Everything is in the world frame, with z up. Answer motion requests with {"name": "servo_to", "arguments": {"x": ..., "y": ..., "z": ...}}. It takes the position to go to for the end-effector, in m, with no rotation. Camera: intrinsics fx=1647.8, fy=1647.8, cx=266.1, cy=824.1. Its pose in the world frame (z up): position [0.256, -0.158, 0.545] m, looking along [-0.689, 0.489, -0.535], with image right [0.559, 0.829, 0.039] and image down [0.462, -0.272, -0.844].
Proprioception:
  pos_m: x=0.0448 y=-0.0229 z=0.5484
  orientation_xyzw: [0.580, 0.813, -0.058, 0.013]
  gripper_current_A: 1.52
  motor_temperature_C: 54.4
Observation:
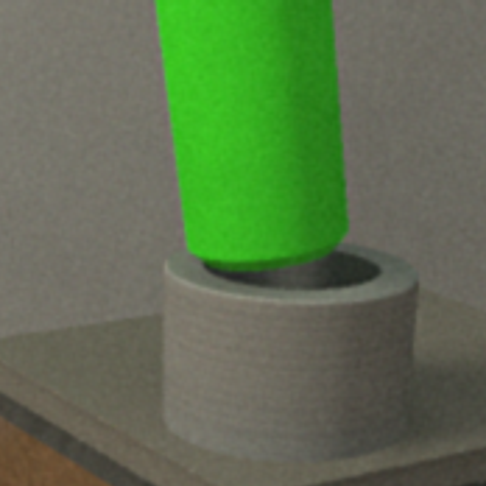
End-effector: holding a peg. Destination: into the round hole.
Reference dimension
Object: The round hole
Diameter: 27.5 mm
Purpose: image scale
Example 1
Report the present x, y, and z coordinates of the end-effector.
x=0.0448 y=-0.0229 z=0.5484

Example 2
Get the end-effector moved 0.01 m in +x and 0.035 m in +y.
{"name": "servo_to", "arguments": {"x": 0.0548, "y": 0.0121, "z": 0.5484}}
